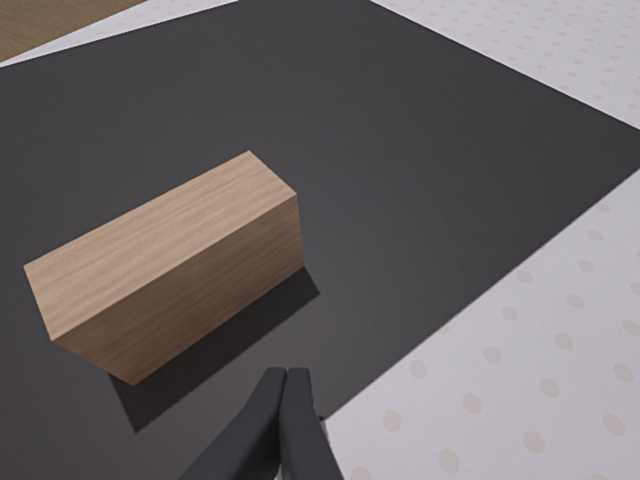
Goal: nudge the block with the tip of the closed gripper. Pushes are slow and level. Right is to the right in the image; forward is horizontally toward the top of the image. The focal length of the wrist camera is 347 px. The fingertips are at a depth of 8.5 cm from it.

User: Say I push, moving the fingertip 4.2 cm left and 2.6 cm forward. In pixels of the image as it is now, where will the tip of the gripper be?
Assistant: [147, 303]

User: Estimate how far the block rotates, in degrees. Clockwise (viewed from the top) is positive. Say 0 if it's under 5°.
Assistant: 29
